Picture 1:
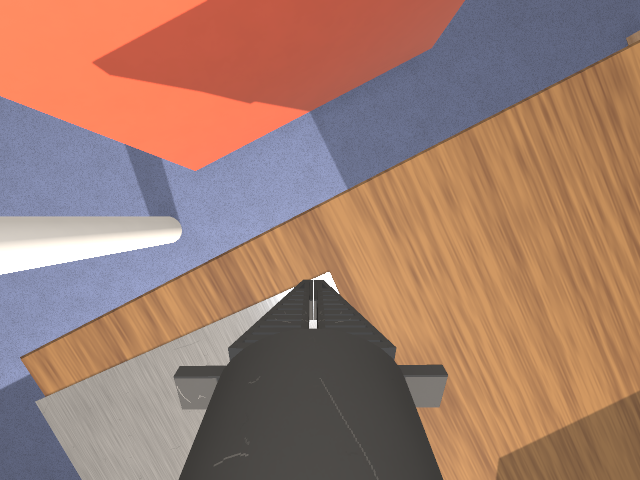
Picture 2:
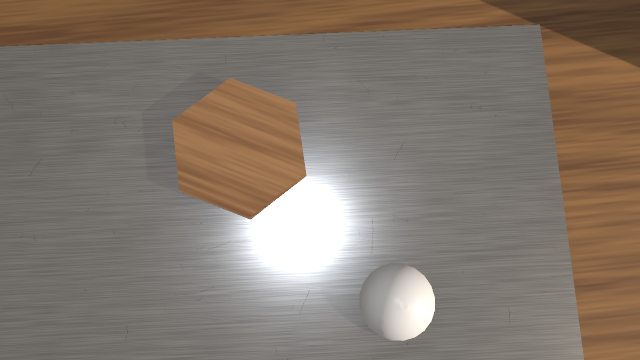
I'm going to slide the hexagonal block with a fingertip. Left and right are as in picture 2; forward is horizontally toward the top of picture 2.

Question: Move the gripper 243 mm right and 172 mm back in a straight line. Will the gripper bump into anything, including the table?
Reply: No.
